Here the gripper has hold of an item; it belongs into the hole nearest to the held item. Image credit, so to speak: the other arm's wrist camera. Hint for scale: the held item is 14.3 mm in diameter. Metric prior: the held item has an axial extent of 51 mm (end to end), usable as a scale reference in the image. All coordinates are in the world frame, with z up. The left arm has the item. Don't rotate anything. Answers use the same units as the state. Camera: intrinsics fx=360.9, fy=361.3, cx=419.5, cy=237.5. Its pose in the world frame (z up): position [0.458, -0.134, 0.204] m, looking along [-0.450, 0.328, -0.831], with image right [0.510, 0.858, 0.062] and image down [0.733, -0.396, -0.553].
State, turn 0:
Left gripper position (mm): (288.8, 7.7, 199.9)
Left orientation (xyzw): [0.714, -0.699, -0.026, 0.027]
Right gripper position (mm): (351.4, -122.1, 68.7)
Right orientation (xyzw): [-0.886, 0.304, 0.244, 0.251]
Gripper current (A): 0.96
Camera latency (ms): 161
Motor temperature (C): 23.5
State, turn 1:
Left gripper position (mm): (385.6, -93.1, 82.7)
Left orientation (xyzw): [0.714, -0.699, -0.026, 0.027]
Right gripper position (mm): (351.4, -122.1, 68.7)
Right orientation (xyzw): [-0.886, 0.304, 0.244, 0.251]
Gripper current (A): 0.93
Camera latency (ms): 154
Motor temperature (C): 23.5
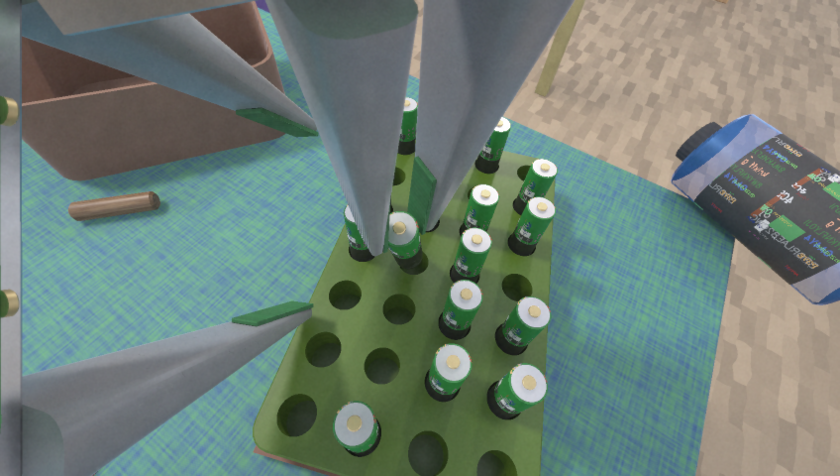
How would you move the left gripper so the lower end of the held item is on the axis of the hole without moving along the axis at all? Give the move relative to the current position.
(-0.2, 3.4, 0.0)
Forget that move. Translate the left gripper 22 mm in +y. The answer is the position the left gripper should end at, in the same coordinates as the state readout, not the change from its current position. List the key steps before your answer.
Now at (385.6, -93.1, 82.7)
Move by (0.0, 22.0, 0.0)
x: 385.6 + 0.0 = 385.6
y: -93.1 + 22.0 = -71.1
z: 82.7 + 0.0 = 82.7
=> (385.6, -71.1, 82.7)
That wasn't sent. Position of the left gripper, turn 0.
(288.8, 7.7, 199.9)
